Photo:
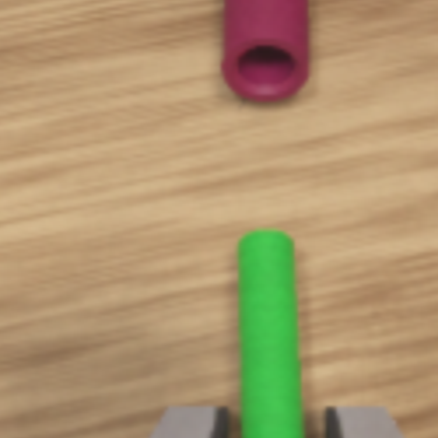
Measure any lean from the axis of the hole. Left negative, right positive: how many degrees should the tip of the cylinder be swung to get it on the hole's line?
2.0°

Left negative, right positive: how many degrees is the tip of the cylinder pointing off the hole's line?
-2.0°

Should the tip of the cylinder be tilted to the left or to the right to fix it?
The tip should be tilted to the right.
